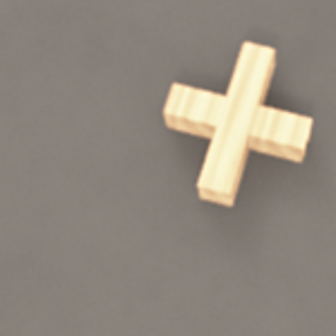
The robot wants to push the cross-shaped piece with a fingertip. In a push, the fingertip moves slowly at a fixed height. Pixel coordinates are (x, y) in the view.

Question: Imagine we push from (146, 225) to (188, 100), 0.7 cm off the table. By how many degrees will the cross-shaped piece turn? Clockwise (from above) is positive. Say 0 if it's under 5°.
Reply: 26
